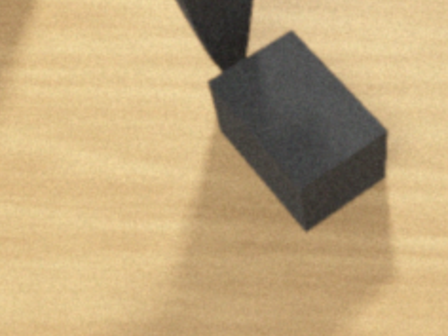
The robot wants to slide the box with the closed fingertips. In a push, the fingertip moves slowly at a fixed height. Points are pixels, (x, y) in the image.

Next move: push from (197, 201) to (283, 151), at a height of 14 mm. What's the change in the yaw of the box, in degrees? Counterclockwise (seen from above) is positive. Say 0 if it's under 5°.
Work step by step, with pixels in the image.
In the image, it goes mostly right.
The center of mass is at (299, 130). Projected to the push's height, it's at (299, 138).
The push's line passes through the center of mass.
Pushing right, through the center of mass, slides it with almost no turn.
Answer: 0
